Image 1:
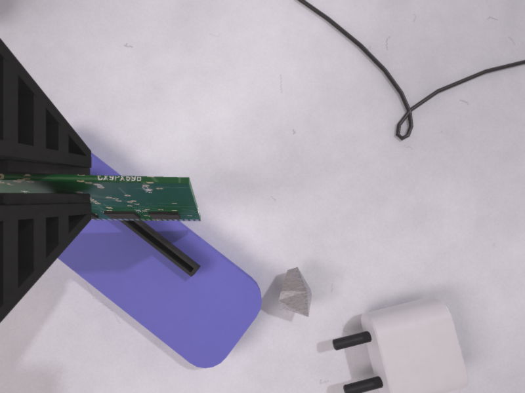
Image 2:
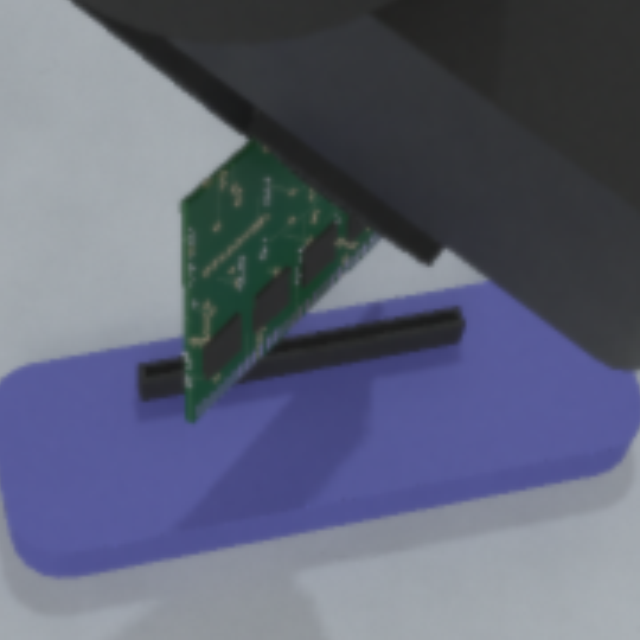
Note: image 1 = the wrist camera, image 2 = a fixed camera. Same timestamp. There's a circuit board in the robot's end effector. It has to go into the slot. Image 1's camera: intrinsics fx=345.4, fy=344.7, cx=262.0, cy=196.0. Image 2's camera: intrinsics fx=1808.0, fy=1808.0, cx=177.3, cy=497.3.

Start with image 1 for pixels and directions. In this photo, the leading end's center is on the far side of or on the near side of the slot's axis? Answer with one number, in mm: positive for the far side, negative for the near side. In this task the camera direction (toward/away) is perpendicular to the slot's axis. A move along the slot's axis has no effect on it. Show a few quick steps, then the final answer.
Image 1: leading end at [118, 218], slot at [132, 223]
Image 2: leading end at [292, 321], slot at [302, 343]
Let g be the gap along the axis, d the offset away from image 1's camera, and s the offset downward in image 1
s ≈ -1.4 mm
In image 1 it looks 4.9 mm out along the axis: 0.31 g + 0.95 d + 0.01 s = 4.9
In image 2 it looks 3.6 mm out along the axis: 0.54 g - 0.69 d - 0.48 s = 3.6
Solving: g = 8.5 mm, d = 2.4 mm
=> 2.4

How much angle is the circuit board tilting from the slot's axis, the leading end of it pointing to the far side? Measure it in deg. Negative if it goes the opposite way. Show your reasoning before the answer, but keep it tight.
Leading end at [118, 218]
50 mm back along its center line: [60, 183]
If it were straight, that would be at [39, 209]
The difference has a component of 14.9 px to the near side
At about 4.31 px/mm, that's 14.9 / 4.31 = 3.5 mm
Its tail end leans asin(3.5 / 50) = 4° that way, so its leading end points to the far side
=> 4

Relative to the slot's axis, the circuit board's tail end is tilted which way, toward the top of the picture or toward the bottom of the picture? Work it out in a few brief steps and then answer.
Leading end at [118, 218]
50 mm back along its center line: [60, 183]
If it were straight, that would be at [39, 209]
The difference has a component of 27.9 px toward the top of the picture
At about 4.23 px/mm, that's 27.9 / 4.23 = 6.6 mm
Its tail end leans asin(6.6 / 50) = 8° that way, so its leading end points toward the bottom of the picture
=> up

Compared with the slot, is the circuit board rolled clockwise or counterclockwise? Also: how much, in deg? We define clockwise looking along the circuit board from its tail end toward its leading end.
38° counterclockwise

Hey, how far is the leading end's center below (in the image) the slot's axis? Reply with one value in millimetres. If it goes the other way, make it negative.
-1.4

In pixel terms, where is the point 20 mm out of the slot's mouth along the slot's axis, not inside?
[112, 221]

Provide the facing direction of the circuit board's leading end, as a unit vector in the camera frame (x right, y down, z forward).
[-0.12, 0.23, 0.97]

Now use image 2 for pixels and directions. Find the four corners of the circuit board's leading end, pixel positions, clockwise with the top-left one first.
[189, 417], [382, 229], [388, 233], [196, 421]

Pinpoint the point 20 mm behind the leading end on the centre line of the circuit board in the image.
[296, 248]

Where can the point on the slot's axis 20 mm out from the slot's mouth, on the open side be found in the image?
[312, 284]

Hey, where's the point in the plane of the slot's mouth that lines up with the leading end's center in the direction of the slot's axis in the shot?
[288, 346]

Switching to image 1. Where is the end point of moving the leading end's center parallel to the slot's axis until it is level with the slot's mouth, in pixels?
[126, 219]

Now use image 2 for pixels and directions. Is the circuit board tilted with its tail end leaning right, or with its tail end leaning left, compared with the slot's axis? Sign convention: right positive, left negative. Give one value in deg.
-4

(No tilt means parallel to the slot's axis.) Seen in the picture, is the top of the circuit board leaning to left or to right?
left

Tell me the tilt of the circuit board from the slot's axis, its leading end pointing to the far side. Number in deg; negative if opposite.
-8
